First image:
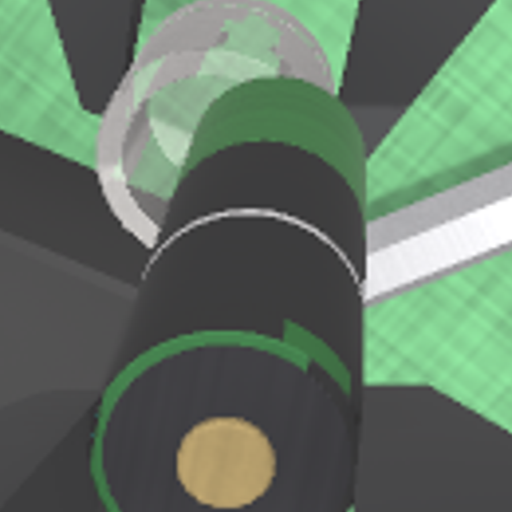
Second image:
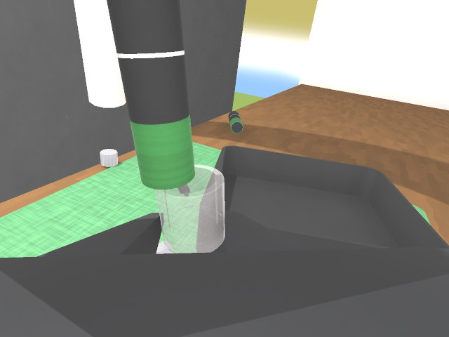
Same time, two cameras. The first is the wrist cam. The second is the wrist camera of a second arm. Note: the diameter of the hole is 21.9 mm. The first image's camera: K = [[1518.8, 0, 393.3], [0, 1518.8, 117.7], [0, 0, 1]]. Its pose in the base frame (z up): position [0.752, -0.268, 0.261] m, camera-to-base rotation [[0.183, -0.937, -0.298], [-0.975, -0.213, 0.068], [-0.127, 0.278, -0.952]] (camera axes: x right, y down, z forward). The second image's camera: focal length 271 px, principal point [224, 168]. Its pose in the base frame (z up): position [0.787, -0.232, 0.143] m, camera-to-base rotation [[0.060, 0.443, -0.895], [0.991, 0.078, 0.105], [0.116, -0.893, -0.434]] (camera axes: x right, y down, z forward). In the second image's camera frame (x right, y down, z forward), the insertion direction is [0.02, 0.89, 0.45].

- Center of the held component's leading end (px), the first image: [278, 159]
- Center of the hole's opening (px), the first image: [211, 161]
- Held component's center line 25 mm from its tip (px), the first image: [264, 237]
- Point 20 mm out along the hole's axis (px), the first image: [190, 221]
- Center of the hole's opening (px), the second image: [189, 178]
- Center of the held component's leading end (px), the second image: [168, 176]
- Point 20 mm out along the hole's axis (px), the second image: [186, 132]
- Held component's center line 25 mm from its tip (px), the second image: [160, 114]
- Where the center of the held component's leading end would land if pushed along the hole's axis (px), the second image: [169, 183]
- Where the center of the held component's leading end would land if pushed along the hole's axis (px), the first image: [279, 150]
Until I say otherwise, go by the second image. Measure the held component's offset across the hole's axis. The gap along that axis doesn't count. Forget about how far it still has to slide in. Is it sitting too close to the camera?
Yes
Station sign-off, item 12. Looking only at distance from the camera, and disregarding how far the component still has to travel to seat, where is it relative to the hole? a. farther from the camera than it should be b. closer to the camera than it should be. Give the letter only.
b
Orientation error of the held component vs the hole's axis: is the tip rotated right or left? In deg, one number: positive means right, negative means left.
1
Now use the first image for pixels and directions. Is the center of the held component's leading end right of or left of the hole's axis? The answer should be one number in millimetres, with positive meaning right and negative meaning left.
7.7
